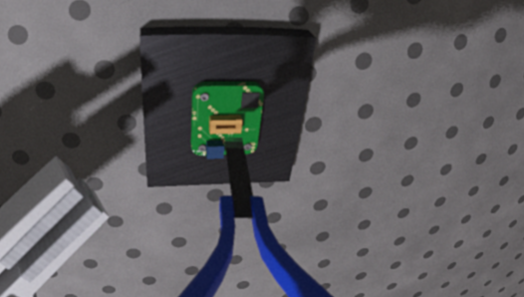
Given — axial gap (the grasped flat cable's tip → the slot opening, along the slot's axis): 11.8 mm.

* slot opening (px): (226, 127)
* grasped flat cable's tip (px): (233, 137)
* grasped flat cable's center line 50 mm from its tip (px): (243, 203)
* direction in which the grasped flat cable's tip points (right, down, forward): [0.00, -0.61, 0.79]
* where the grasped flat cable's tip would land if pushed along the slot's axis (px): (229, 124)

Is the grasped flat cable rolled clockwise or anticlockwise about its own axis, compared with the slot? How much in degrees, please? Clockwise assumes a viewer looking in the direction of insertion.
clockwise, 2°

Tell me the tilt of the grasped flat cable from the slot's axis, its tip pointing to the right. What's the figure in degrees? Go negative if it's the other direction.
4

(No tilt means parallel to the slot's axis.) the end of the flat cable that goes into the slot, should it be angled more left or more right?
left
